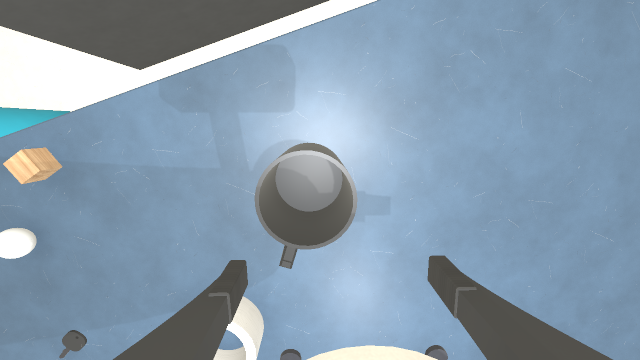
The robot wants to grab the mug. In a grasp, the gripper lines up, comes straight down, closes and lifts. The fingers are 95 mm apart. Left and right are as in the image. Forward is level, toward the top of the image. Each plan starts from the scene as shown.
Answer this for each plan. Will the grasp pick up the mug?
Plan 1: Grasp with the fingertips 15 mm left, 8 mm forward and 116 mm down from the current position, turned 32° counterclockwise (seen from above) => Yes.
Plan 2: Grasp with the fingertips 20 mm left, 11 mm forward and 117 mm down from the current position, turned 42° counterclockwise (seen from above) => Yes.
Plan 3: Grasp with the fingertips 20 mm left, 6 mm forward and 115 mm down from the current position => Yes.
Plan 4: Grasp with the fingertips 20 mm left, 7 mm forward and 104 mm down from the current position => Yes.
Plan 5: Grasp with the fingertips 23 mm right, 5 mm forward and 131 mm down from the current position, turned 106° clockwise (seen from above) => No.
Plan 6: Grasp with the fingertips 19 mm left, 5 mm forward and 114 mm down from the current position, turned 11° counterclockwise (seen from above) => Yes.
